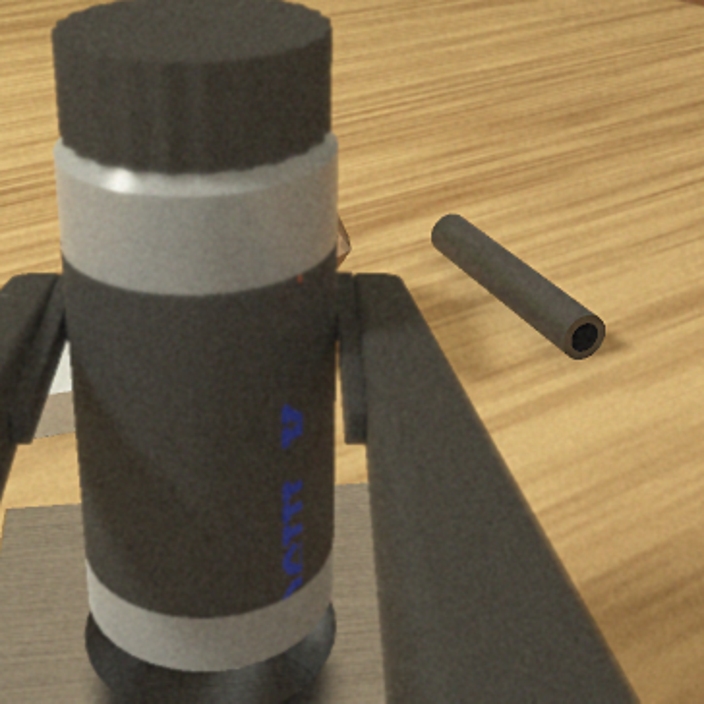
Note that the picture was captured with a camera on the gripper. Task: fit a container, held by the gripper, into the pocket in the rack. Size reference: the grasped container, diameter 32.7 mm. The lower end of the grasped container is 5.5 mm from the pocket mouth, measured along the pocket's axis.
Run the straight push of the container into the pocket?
Yes. It's lined up and straight, so push it straight in.
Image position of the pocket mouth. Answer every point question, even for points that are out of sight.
(211, 622)
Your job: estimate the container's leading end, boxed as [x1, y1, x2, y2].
[105, 525, 318, 671]
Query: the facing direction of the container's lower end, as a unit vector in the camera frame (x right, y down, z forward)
[0.00, 0.93, 0.37]
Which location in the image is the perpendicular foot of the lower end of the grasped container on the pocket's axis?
(210, 590)
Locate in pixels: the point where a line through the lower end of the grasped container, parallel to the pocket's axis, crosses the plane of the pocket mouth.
(213, 625)
